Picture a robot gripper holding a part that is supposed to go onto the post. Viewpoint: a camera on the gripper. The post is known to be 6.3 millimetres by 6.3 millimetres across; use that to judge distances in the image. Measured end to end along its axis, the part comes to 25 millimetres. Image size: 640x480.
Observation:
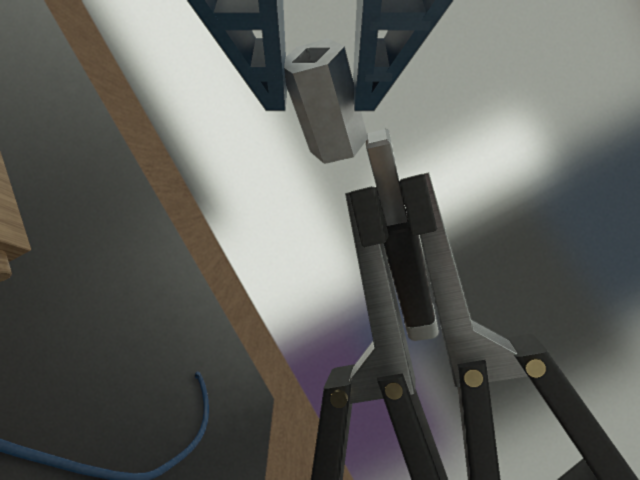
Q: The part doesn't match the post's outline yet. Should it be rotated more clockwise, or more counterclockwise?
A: It should be rotated more counterclockwise.
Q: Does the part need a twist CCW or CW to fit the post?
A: It needs a 30° twist CCW.
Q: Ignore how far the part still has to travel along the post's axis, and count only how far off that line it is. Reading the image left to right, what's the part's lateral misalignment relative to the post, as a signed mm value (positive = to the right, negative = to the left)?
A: -9.9 mm
